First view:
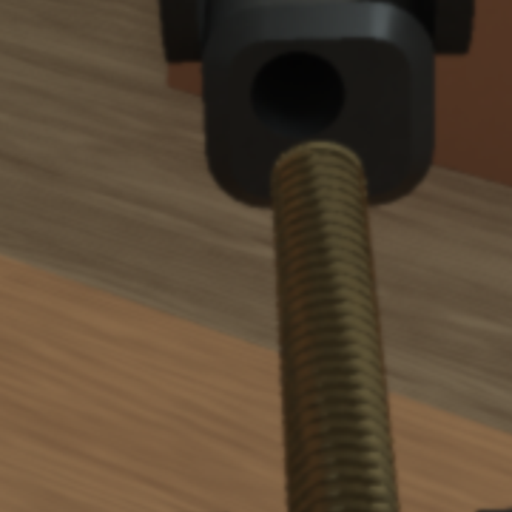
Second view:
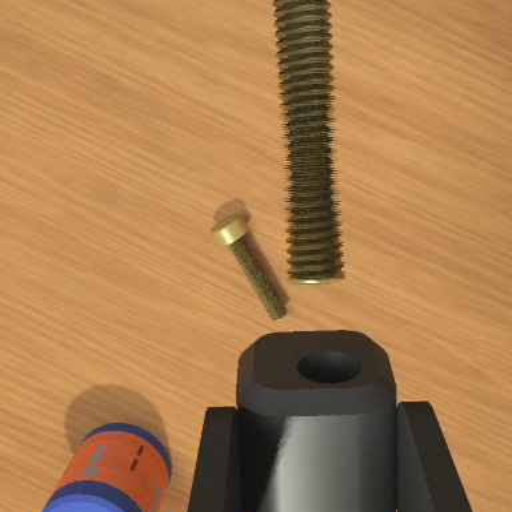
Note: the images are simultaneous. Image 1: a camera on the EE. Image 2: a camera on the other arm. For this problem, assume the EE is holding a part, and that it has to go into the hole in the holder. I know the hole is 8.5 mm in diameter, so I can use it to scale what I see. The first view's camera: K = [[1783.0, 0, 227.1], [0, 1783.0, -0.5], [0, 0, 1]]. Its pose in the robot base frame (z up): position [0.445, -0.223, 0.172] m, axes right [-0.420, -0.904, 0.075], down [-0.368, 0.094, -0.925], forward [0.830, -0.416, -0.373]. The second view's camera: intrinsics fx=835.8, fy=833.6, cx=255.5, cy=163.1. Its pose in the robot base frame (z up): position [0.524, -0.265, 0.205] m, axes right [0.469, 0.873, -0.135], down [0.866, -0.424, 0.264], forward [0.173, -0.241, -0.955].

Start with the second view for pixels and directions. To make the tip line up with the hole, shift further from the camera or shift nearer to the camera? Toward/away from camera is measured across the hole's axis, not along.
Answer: Nearer
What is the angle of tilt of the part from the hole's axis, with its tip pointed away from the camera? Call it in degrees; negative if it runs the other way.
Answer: -16
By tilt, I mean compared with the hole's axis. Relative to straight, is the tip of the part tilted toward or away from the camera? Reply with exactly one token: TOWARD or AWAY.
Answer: TOWARD
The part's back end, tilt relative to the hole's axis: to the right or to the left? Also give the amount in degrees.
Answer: Left, 2°
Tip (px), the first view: (317, 174)
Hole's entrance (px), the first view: (297, 94)
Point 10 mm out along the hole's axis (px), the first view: (300, 143)
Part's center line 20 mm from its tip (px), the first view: (331, 354)
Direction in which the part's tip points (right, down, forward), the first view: [-0.01, -0.60, 0.80]
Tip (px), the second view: (316, 280)
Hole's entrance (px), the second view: (329, 366)
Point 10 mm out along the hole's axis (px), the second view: (327, 298)
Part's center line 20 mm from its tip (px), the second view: (308, 129)
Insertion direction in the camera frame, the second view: [0.04, 0.96, 0.27]
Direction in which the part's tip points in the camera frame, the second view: [0.05, 1.00, 0.00]
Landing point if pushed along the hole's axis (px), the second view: (318, 359)
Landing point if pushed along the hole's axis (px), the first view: (313, 116)
